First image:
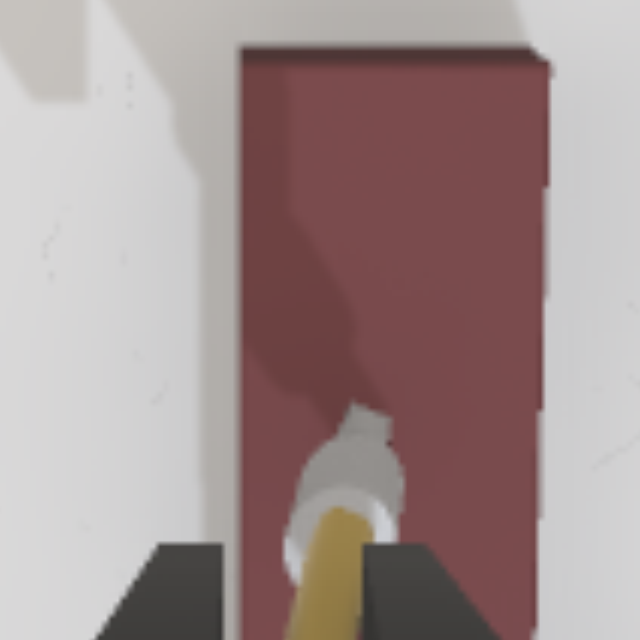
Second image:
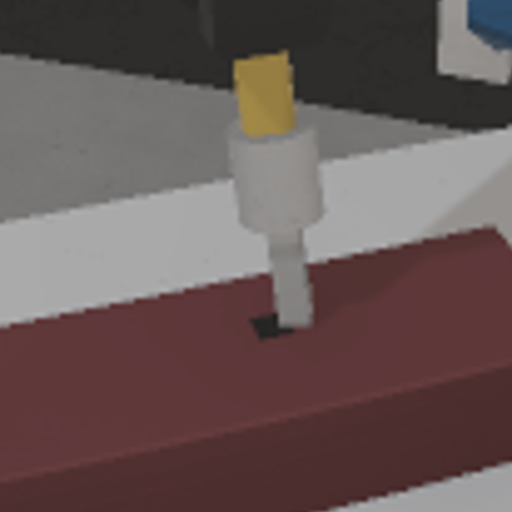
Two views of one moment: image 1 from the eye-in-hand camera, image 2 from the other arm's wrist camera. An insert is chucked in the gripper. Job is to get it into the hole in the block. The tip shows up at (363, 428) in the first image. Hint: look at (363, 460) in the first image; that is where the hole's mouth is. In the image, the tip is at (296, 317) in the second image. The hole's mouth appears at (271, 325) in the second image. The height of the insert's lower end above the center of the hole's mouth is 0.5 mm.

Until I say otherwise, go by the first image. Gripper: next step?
Tilt the insert's tail end 7° to the right and 4° nearer to the camera, pivoting on its tip. Roll it 21° anticlockwise, as seen from its tail end. Shift the insert 0.29 cm further from the camera. Then slide it straight in.
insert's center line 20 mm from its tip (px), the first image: (344, 522)
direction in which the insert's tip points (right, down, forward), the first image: [0.12, -0.29, 0.95]
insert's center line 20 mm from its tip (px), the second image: (274, 162)
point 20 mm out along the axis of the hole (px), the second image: (271, 177)
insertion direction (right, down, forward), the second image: [0.01, 0.83, 0.56]
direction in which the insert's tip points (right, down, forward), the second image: [0.13, 0.87, 0.48]
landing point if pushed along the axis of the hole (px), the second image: (296, 320)
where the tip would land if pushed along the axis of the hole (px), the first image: (363, 427)
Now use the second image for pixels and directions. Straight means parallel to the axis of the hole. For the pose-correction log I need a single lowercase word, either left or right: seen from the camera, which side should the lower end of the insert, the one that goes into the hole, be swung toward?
left
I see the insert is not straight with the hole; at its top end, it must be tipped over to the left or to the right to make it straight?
It must be tipped to the right.
